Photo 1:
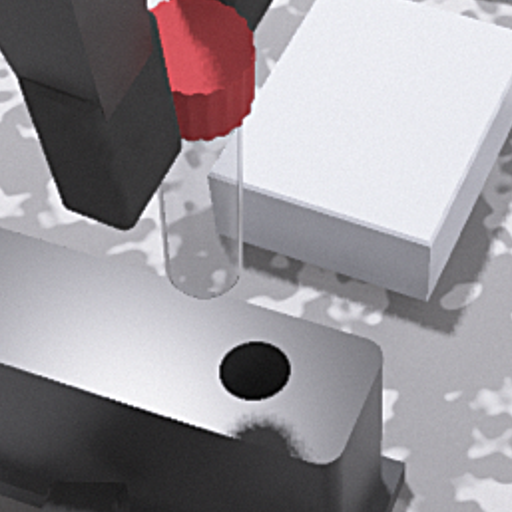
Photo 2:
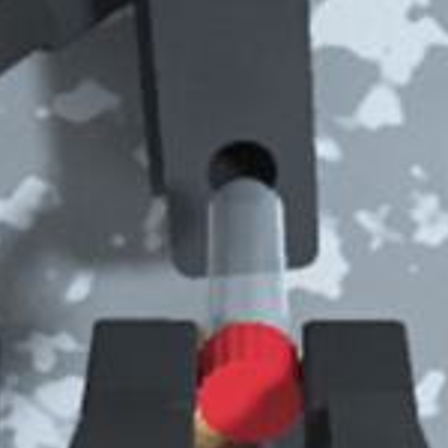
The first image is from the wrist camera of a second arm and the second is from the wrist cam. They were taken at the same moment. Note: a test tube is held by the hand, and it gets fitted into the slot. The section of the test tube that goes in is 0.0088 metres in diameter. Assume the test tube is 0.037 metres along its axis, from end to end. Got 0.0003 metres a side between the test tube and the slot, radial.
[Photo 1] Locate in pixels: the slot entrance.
(254, 370)
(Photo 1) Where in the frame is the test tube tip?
(203, 268)
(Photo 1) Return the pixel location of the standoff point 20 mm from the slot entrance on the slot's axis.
(240, 273)
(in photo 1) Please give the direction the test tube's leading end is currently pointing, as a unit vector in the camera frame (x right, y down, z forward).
[-0.10, 0.37, 0.92]
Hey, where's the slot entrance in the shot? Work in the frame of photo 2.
(242, 172)
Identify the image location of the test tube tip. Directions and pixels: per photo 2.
(245, 208)
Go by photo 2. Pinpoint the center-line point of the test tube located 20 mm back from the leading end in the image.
(247, 304)
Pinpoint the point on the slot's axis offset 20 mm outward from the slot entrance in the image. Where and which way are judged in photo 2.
(255, 237)
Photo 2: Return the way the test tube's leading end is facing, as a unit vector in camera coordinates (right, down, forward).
[-0.03, -0.59, 0.81]
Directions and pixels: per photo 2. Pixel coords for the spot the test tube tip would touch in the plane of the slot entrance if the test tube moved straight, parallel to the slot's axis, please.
(233, 144)
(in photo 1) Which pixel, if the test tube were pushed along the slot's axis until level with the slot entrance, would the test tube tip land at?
(222, 367)
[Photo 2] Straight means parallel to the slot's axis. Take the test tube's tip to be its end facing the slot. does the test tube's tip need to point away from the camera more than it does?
yes
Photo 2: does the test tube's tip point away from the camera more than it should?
no
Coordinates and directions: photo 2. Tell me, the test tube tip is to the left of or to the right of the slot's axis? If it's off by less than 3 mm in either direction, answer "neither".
neither
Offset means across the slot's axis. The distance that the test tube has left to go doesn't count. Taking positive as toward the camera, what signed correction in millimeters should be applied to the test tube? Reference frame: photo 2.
-4.2 mm
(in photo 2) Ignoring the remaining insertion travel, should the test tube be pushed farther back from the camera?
Yes.
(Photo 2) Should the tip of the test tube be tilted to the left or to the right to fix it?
The tip should be tilted to the left.
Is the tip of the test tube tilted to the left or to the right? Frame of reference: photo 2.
The tip is tilted to the right.
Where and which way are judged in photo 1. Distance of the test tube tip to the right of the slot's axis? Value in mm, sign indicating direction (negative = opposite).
-4.1
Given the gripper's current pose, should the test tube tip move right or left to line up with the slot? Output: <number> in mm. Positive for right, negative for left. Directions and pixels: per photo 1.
4.1
